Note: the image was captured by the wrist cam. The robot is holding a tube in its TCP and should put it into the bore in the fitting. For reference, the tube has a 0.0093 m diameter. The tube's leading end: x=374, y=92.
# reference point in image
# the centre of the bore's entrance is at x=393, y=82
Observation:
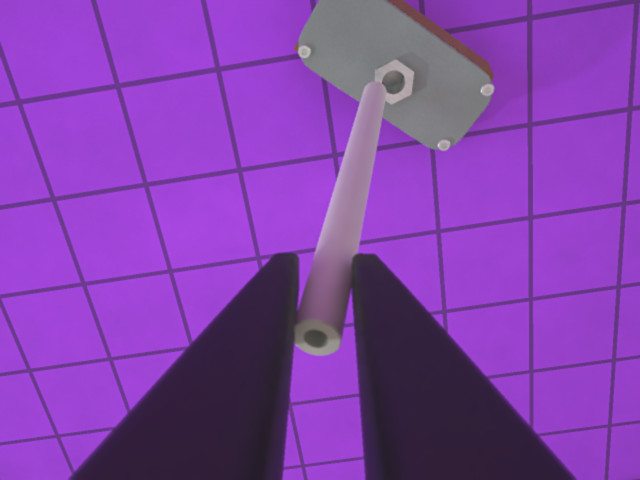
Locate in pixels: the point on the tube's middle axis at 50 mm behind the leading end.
x=362, y=143
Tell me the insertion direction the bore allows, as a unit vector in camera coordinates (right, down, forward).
[0.08, -0.48, 0.88]
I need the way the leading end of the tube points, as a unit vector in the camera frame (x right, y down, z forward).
[0.17, -0.57, 0.81]
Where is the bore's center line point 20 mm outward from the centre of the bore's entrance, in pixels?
x=396, y=91
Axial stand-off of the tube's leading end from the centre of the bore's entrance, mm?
Can't tell exactly when looking along the axis: probably 10 to 35 mm. A side view would settle it.
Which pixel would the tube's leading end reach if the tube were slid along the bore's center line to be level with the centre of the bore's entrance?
x=373, y=82
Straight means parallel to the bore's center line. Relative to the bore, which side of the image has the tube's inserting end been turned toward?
Right
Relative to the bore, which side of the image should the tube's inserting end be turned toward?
Left
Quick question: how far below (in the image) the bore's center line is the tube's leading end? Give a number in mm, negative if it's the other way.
0.0
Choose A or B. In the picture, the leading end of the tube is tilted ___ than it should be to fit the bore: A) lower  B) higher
B
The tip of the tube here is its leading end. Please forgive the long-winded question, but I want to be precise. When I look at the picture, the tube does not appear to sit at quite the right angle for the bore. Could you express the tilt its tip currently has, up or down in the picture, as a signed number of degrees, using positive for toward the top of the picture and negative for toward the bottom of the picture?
+7°
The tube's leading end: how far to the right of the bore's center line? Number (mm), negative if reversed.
-8.8
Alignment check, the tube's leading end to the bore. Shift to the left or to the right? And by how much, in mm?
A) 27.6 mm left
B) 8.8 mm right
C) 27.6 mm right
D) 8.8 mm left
B
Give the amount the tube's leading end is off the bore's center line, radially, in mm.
8.8 mm
